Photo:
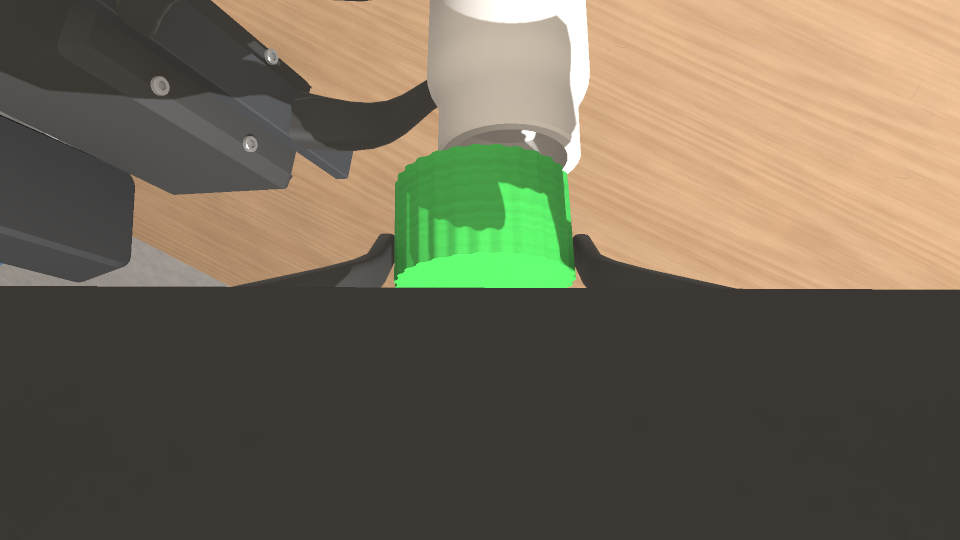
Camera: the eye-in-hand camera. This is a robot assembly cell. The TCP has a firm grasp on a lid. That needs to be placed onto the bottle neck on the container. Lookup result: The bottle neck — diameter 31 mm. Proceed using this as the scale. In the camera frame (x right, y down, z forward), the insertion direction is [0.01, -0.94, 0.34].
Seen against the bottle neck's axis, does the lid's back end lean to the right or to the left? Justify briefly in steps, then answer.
Leading end at x=481, y=186
20 mm back along its center line: x=484, y=272
If it were straight, that would be at x=481, y=272
The difference has a component of 3.5 px to the right
At about 4.72 px/mm, that's 3.5 / 4.72 = 0.7 mm
Its back end leans asin(0.7 / 20) = 2° that way, so its leading end points to the left
=> Right

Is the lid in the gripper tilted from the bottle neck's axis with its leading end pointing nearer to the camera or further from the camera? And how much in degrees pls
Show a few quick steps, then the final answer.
If it were straight, the lid would be seen about 63° from end-on
It's seen about 64° from end-on
Its back end leans 64 - 63 = 1° further from the camera, so its leading end points nearer to the camera
=> Nearer, 1°

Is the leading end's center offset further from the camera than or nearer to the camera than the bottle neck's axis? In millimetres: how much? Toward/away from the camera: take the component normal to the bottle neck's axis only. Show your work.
Leading end at x=481, y=186, bottle neck at x=508, y=160
Gap along the axis ≈ 4.1 mm
Pushed straight on, it lands at x=481, y=170
Its miss has a component of 9.7 px further from the camera
Scale that way ≈ 2.19 px/mm
Offset = 9.7 / 2.19 = 4.4 mm
=> Further, 4.4 mm

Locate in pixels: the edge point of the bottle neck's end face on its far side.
x=507, y=190

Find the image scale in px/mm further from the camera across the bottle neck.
2.3

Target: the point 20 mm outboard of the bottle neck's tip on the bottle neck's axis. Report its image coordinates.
x=509, y=246

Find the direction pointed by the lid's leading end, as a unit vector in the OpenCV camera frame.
[-0.03, -0.95, 0.33]
